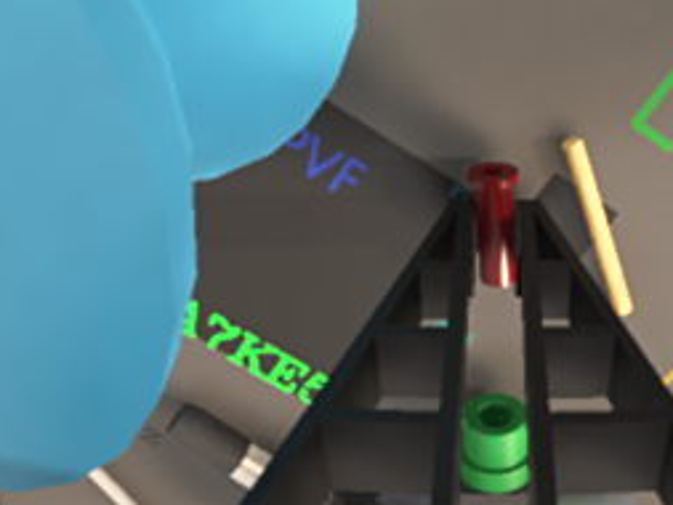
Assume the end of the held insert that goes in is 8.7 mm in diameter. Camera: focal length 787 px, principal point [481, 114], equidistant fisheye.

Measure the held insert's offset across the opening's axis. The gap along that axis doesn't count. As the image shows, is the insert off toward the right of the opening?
Yes
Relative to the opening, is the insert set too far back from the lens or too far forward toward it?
Too far back from the lens, 2.1 mm.
